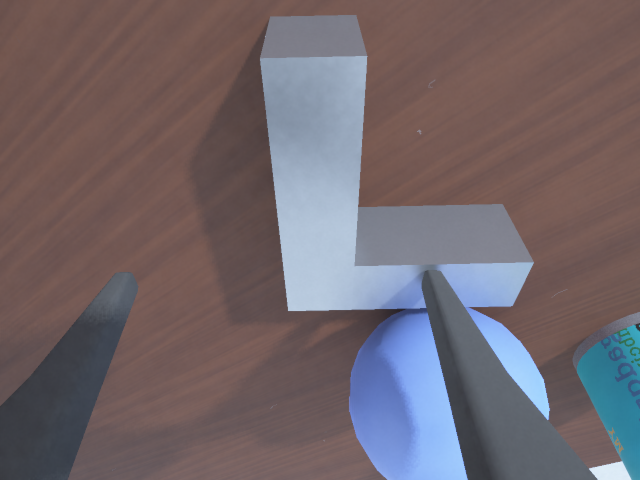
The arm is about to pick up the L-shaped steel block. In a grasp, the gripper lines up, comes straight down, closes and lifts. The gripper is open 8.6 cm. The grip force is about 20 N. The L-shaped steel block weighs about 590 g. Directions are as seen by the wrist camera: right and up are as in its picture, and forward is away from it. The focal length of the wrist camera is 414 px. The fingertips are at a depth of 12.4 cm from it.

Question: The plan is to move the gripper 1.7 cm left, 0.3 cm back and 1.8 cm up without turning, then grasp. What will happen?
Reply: It's held firmly, and lifts cleanly.
